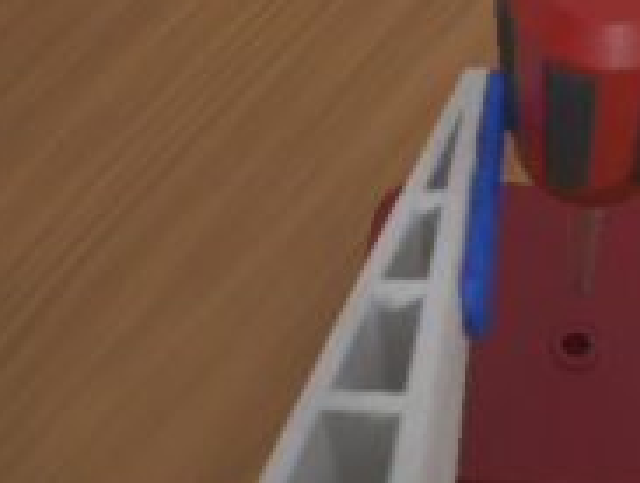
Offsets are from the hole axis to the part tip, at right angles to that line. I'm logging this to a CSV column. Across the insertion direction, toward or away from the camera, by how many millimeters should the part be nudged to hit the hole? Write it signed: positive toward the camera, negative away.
5.1
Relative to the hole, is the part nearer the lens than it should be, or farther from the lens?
Farther
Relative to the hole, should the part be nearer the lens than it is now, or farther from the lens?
Nearer
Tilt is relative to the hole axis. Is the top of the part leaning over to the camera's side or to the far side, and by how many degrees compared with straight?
To the camera's side, 11 degrees.
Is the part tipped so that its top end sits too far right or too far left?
right
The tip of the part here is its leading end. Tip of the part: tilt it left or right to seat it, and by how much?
Right by 2°
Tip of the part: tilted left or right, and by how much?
Left by 2°
